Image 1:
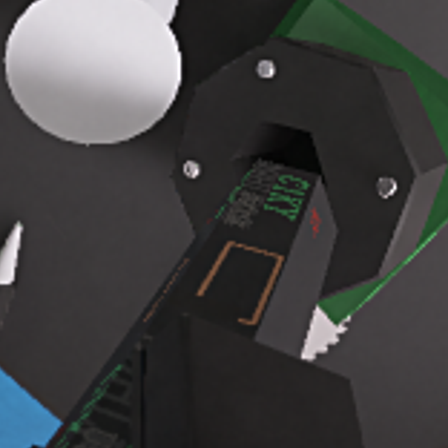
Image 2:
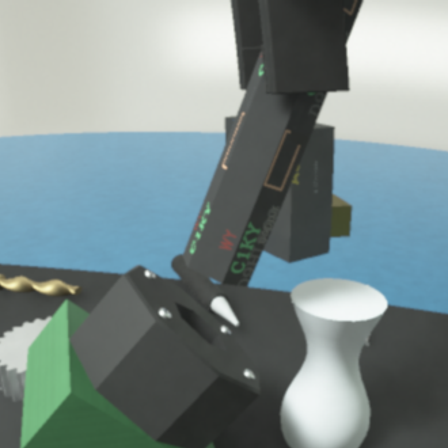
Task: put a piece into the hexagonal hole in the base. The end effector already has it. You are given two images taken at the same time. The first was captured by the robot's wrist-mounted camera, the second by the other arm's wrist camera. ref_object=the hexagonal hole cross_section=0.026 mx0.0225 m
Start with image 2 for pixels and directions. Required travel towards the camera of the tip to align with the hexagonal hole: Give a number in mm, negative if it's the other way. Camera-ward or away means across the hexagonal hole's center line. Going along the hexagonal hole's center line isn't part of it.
-6.7
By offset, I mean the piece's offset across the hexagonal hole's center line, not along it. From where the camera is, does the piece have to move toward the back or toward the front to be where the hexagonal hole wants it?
back
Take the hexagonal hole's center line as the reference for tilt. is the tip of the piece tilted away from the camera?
yes
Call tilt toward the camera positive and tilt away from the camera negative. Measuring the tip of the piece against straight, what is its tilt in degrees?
-8°
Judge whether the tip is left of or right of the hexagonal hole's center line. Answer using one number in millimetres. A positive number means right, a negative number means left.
-9.4
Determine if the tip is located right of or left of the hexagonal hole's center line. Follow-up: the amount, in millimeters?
9.4 mm left
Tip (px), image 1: [278, 214]
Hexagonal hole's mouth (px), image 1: [277, 172]
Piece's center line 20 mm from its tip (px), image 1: [256, 261]
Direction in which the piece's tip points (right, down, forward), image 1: [0.37, -0.38, 0.85]
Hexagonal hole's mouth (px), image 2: [201, 326]
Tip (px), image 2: [214, 270]
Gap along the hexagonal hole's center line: 18.9 mm
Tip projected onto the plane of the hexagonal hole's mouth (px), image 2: [178, 311]
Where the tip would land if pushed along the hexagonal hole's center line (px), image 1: [314, 201]
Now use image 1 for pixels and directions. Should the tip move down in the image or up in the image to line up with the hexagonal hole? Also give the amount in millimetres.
9.1 mm up
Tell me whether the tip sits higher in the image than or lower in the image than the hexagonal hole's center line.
Lower
